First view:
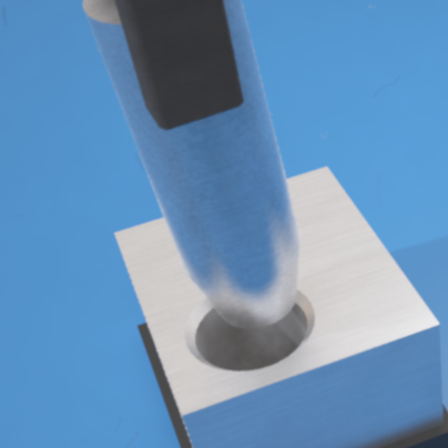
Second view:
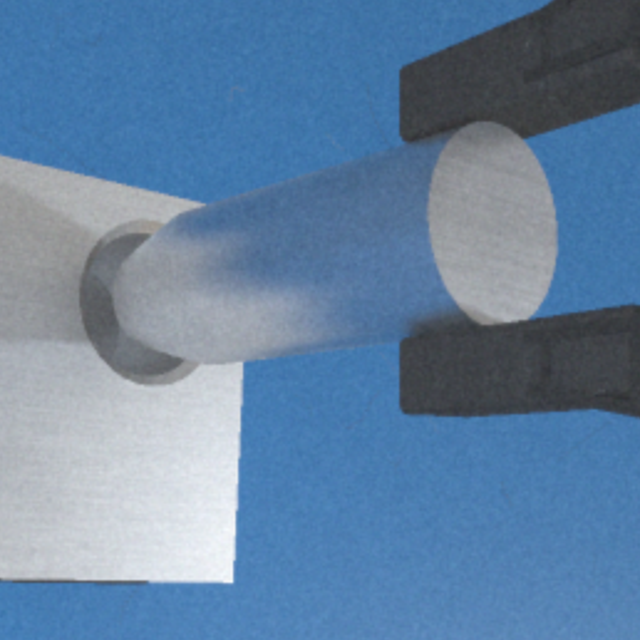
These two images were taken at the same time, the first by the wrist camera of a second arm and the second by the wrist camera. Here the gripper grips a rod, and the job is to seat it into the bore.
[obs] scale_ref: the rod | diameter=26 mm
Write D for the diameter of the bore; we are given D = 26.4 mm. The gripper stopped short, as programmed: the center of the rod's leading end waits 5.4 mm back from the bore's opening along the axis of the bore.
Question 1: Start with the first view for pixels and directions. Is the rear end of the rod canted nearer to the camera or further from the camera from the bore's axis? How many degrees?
nearer, 1°
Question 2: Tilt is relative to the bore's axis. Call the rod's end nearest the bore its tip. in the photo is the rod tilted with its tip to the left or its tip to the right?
right
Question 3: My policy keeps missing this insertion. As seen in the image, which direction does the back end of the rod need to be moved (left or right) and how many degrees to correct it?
Right, 3 degrees
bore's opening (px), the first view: (249, 323)
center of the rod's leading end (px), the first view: (257, 301)
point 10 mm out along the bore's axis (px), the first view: (241, 291)
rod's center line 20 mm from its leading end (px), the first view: (236, 231)
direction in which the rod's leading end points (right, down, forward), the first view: [0.15, 0.65, 0.75]
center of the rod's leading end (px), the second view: (153, 298)
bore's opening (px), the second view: (151, 303)
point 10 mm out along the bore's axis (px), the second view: (182, 295)
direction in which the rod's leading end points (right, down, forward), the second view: [-0.59, 0.00, 0.81]
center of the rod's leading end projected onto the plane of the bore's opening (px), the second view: (137, 302)
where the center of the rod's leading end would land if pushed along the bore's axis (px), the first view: (261, 318)
